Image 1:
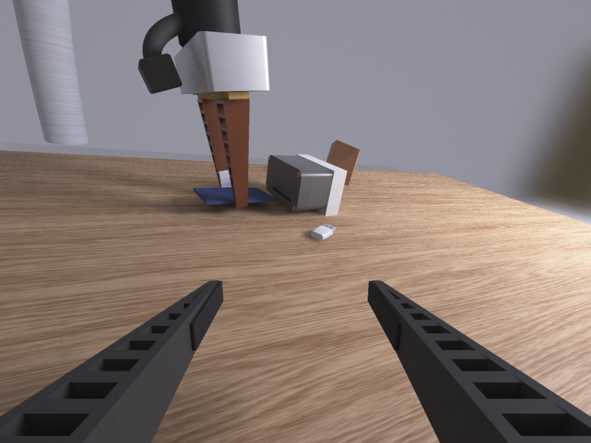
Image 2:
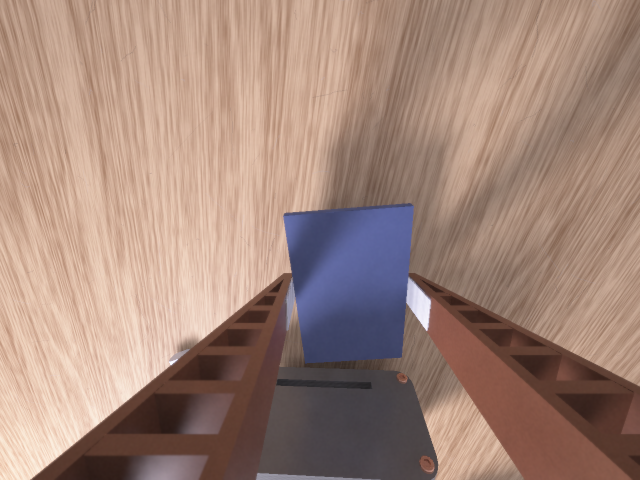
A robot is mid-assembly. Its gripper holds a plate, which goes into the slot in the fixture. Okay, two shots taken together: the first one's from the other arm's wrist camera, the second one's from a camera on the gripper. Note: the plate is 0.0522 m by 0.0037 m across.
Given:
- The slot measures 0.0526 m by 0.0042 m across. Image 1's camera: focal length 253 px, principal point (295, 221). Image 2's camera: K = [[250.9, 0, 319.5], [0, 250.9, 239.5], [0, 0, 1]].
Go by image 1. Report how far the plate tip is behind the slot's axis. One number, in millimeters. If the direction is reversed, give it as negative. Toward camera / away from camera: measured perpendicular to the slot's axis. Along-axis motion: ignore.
16.5

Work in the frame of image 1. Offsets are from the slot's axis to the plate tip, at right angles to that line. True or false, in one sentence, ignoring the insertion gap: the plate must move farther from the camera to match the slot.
False, it must not move farther from the camera.

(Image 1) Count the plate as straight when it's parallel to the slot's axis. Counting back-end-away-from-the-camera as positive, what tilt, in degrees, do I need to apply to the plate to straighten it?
4.8 degrees

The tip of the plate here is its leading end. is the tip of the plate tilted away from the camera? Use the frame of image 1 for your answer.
yes

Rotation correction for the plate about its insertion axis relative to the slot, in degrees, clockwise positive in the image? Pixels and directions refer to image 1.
+2.7

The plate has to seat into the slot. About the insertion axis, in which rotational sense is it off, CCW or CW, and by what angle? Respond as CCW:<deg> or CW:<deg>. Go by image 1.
CCW:2.7

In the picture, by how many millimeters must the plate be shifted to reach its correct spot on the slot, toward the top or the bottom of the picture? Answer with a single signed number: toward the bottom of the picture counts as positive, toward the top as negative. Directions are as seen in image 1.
+1.0 mm

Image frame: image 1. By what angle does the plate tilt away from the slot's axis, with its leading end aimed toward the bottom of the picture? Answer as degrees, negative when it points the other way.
1.3

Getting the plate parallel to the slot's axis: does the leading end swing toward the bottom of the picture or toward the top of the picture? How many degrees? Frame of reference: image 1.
Up, 1.3°
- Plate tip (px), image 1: (266, 194)
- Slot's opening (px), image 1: (281, 194)
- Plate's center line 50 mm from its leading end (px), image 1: (229, 194)
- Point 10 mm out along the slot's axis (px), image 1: (274, 194)
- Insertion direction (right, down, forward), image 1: [0.86, -0.10, 0.50]
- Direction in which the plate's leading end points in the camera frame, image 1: [0.81, -0.08, 0.58]
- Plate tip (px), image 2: (352, 357)
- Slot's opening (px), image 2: (323, 383)
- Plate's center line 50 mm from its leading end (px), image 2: (350, 281)
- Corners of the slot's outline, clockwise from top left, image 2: (277, 378), (371, 382), (372, 389), (276, 385)
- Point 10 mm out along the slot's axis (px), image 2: (323, 370)
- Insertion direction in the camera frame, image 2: [0.01, 0.93, 0.38]
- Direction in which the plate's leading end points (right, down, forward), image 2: [0.08, 0.90, 0.42]
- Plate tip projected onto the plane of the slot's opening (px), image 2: (351, 376)
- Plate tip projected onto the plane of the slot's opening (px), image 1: (275, 193)
